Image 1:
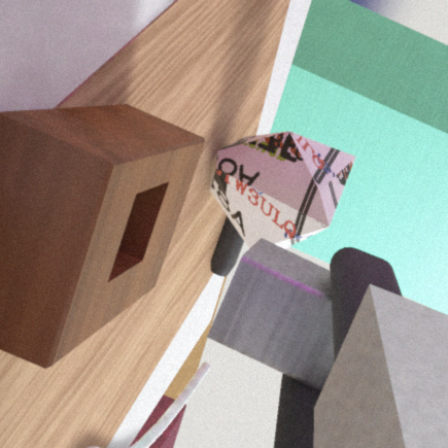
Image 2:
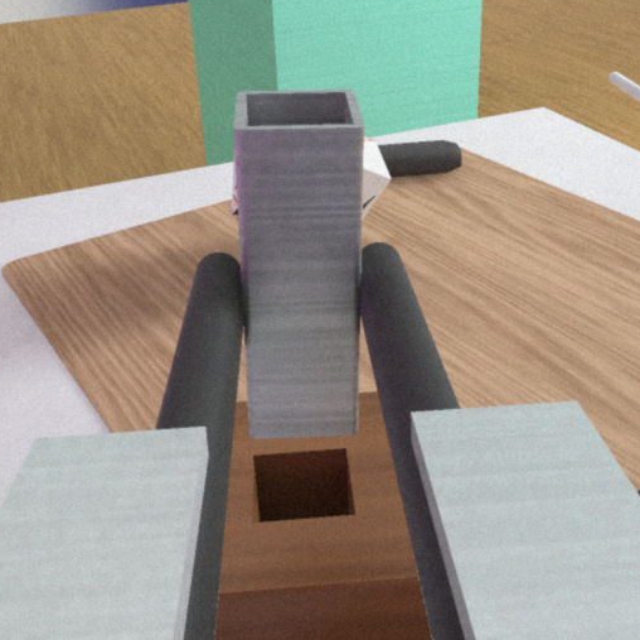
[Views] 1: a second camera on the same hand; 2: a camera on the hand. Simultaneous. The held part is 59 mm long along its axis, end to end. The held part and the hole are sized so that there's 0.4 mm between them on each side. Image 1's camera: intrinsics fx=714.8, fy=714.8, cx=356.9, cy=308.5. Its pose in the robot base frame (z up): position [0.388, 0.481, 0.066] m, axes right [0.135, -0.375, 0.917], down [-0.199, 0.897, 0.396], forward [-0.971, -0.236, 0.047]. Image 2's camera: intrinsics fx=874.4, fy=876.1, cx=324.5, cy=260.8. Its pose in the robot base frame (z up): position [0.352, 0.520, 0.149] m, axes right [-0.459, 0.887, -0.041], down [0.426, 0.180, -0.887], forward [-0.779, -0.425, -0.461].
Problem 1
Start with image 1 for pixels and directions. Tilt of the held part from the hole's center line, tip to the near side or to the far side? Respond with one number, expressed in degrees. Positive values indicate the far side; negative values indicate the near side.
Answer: -1

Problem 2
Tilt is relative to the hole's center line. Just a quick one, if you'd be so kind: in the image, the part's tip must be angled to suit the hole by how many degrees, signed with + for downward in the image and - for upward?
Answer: +2°

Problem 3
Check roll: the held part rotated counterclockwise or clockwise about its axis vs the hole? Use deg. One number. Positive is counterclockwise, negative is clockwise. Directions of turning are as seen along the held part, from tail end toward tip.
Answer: -1

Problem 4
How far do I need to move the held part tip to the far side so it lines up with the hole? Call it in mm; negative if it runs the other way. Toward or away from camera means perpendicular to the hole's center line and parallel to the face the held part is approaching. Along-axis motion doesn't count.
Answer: +5

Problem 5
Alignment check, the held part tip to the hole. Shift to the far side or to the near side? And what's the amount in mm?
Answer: far side, 5 mm

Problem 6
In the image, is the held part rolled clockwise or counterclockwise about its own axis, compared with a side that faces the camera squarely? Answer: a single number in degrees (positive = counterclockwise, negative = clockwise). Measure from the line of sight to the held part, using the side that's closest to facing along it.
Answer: +19
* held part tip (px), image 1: (235, 285)
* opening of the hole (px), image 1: (139, 230)
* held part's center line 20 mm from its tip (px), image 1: (318, 325)
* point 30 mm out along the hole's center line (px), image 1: (263, 283)
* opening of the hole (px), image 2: (301, 483)
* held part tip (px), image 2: (302, 403)
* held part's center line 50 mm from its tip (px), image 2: (298, 158)
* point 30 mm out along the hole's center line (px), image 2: (293, 365)
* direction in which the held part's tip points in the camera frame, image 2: [0.00, 0.89, 0.46]
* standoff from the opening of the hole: 25 mm
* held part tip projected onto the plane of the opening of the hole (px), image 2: (308, 502)
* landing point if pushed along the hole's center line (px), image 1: (128, 239)
